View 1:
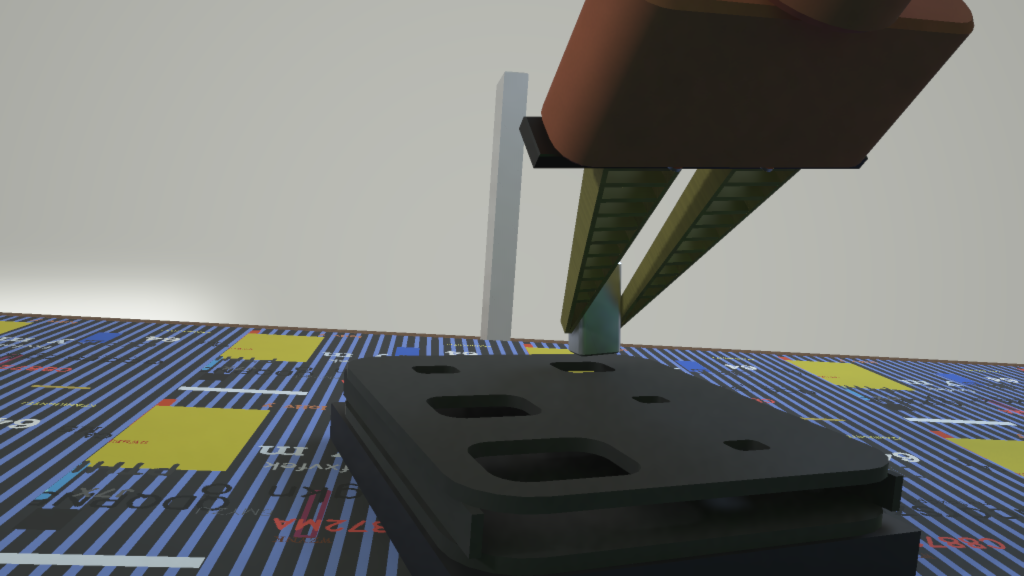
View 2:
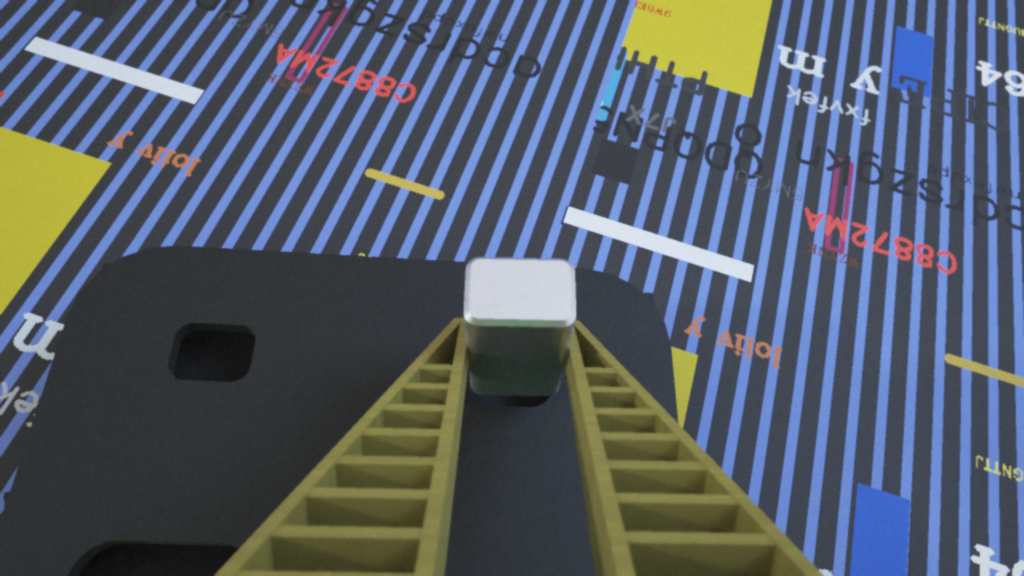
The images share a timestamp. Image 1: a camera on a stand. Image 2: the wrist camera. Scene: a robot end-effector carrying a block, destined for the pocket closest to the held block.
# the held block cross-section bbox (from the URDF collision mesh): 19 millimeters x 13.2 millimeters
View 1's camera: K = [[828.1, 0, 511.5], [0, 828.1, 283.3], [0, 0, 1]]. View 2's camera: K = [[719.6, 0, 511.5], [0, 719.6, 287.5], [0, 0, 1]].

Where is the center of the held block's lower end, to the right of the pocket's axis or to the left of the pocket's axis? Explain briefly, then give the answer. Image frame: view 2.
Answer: Tip at (515, 367), pocket at (498, 365)
Gap along the axis ≈ 6.8 mm
Pushed straight in, it lands at (512, 378)
Its miss has a component of 16.7 px right
Scale that way ≈ 4.42 px/mm
Offset = 16.7 / 4.42 = 3.8 mm
So: Right
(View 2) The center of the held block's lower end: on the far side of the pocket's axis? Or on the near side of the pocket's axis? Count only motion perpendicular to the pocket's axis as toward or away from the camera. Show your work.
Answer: View 2: tip at (515, 367), pocket at (498, 365)
View 1: tip at (594, 352), pocket at (582, 366)
Let g be the gap along the axis, d the offset away from view 2's camera, and s the offset to the right in view 2
s ≈ 3.8 mm
In view 2 it looks 0.2 mm out along the axis: 0.36 g + 0.93 d - 0.03 s = 0.2
In view 1 it looks 6.4 mm out along the axis: 0.98 g + 0.19 d + 0.06 s = 6.4
Solving: g = 6.7 mm, d = -2.3 mm
So: Near side
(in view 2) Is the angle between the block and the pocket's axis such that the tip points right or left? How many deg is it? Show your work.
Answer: Tip at (515, 367)
30 mm back along its center line: (519, 308)
If it were straight, that would be at (531, 309)
The difference has a component of 12.0 px left
At about 5.55 px/mm, that's 12.0 / 5.55 = 2.2 mm
Its top leans asin(2.2 / 30) = 4° that way, so its tip points right
So: 4° right
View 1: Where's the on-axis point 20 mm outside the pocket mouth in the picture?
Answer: (586, 319)
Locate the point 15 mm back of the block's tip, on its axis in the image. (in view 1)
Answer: (594, 316)
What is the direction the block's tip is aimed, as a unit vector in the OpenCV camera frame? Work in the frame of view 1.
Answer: [0.00, 0.99, 0.13]
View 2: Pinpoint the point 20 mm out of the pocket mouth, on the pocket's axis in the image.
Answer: (505, 329)
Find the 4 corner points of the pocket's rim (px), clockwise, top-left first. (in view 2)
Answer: (445, 323), (552, 328), (553, 408), (440, 403)
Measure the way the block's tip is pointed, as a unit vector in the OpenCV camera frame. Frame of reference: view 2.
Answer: [-0.02, 0.46, 0.89]
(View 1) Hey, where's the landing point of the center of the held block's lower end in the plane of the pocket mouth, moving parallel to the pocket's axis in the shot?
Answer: (592, 368)
